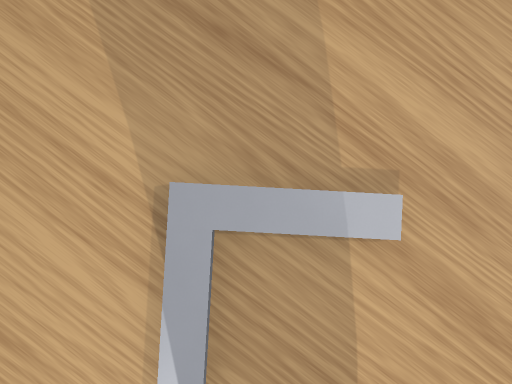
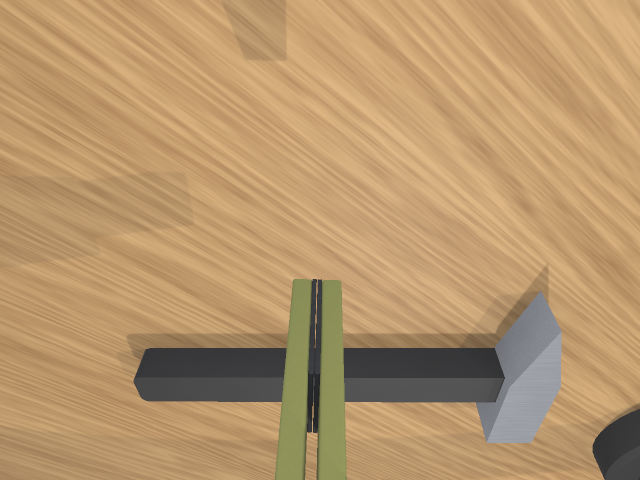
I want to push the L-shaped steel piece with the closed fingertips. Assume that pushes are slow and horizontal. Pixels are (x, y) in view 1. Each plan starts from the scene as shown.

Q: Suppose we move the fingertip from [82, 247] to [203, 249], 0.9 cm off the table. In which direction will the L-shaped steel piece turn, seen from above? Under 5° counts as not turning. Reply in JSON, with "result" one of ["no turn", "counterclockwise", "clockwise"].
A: {"result": "no turn"}

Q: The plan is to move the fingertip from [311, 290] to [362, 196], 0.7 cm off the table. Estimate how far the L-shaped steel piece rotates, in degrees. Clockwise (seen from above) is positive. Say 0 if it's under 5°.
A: -20

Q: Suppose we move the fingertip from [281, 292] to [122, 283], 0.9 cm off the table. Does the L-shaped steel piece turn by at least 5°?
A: Yes.

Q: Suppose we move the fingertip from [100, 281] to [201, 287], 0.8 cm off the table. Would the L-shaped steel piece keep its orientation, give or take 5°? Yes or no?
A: No

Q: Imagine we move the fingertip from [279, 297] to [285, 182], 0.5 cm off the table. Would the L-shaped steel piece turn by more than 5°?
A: Yes

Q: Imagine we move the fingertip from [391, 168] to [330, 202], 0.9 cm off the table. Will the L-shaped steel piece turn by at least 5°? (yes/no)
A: yes

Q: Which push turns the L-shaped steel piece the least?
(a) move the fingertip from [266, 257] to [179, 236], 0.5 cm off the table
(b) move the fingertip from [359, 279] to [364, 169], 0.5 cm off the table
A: (a)

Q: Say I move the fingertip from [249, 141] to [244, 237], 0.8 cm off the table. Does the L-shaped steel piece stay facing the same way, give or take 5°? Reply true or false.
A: true

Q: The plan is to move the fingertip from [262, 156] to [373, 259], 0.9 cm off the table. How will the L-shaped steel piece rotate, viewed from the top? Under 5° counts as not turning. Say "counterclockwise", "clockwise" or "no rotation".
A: clockwise

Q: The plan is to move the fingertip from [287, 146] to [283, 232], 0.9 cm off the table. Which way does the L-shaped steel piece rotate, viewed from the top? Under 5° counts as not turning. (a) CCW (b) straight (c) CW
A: c

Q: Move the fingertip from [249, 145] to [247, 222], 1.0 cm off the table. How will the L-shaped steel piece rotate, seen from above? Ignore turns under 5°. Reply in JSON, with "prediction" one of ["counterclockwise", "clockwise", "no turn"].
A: {"prediction": "no turn"}

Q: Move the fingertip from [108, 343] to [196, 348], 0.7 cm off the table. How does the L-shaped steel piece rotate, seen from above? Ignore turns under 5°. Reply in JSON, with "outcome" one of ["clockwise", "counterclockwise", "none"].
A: {"outcome": "counterclockwise"}

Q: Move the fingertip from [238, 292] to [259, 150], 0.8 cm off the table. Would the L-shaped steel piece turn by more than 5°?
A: No.
